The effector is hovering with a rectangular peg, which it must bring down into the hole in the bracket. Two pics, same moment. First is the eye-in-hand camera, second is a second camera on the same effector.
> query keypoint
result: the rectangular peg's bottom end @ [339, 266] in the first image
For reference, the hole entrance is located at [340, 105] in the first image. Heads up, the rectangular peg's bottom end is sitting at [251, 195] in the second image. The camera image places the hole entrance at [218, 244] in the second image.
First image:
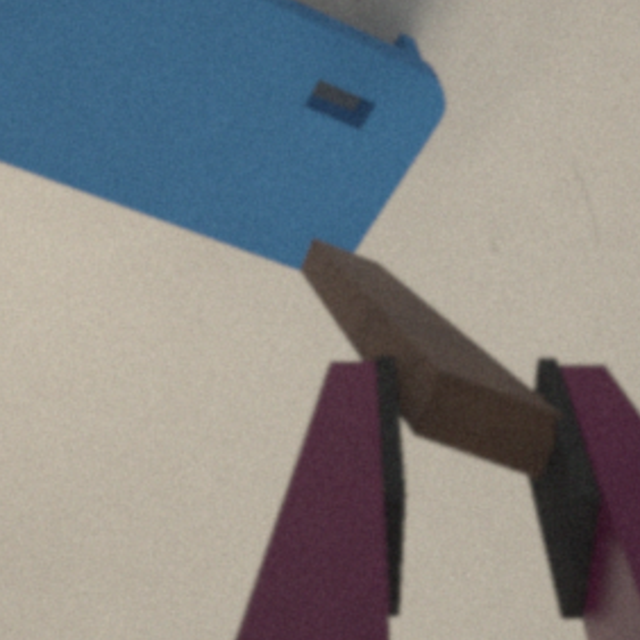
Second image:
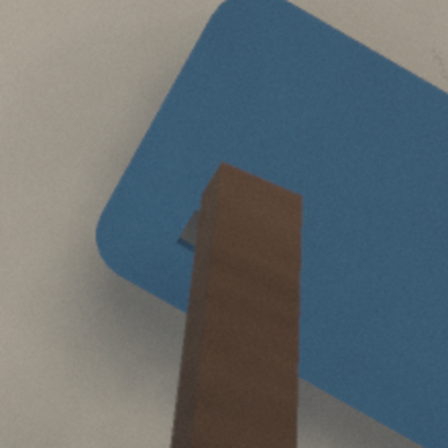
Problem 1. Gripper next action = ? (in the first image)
Tilt the rectangular peg's rear end 8° left and 27° to the far side, pivoting on its tip. Roll it 3° clockwise, as seen from its rear end. Move the rectangular peg 5.0 mm right and 10.0 mm to the near side. Then push it straight in.
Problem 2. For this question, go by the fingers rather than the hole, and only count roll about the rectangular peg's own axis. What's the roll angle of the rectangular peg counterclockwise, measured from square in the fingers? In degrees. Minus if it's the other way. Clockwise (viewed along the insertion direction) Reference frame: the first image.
-21
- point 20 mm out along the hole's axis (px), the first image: [355, 171]
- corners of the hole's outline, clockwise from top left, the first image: [319, 79], [376, 104], [360, 130], [303, 106]
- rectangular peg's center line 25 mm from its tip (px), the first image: [370, 299]
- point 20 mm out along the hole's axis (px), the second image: [219, 271]
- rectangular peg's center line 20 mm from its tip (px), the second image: [243, 309]
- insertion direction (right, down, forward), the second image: [0.12, -0.28, 0.95]
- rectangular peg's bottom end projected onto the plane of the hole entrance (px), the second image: [244, 168]
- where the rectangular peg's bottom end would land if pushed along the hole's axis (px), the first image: [320, 162]
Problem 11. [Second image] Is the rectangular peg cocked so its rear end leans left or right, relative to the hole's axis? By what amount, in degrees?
left, 3°
